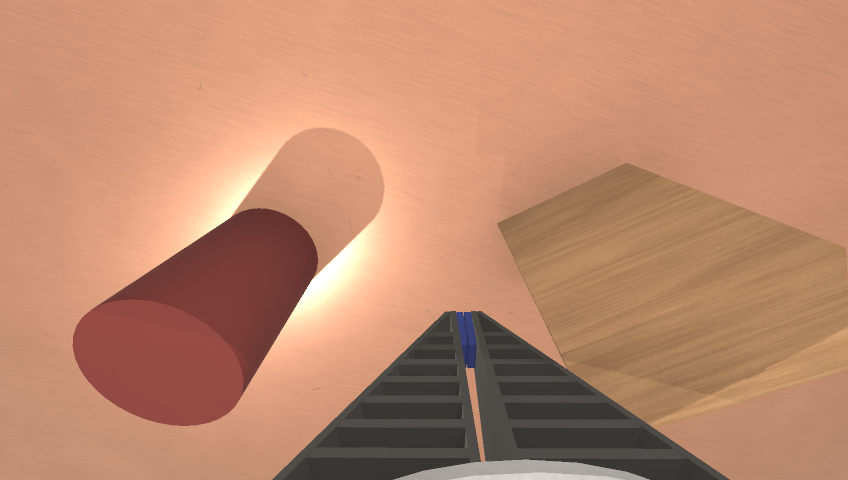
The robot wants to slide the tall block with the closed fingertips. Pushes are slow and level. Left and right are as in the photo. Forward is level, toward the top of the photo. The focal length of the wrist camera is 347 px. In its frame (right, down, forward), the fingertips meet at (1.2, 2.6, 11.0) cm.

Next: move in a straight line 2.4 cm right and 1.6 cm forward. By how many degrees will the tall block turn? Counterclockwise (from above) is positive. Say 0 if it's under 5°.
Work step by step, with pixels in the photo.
The push goes from (462, 323) to (547, 279).
In the photo, it goes mostly right.
The center of mass is at (617, 272). Projected to the push's height, it's at (637, 292).
The push's line passes above the center of mass.
Pushing right, above the center of mass, turns it clockwise.
Answer: -28
